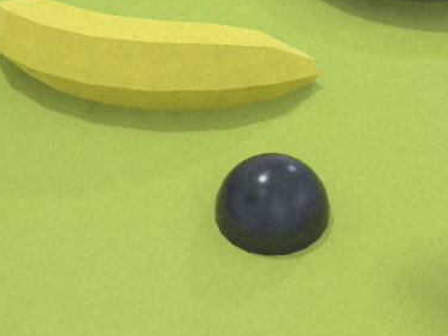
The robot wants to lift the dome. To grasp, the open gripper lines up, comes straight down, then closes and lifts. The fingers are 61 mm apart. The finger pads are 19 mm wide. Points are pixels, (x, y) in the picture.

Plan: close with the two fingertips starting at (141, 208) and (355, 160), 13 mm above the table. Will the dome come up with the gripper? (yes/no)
no
